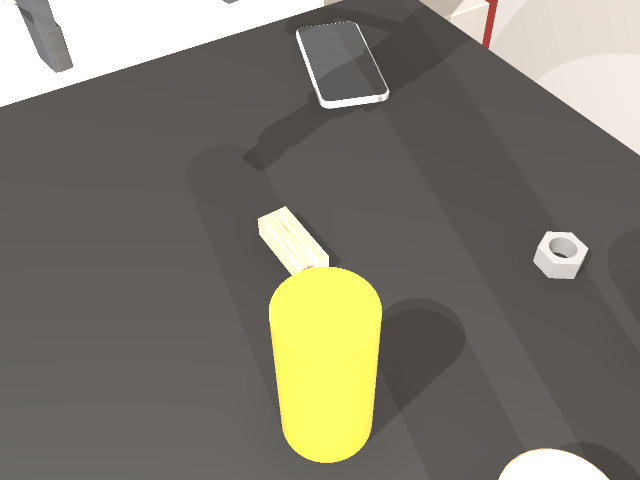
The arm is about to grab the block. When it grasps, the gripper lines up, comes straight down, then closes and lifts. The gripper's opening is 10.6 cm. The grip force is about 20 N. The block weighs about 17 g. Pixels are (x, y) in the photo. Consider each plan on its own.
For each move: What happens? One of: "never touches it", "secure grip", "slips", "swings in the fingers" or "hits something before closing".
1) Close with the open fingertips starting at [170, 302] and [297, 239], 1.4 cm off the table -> hits something before closing
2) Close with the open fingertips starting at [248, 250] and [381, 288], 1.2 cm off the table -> slips
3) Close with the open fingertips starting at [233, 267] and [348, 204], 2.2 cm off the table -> never touches it
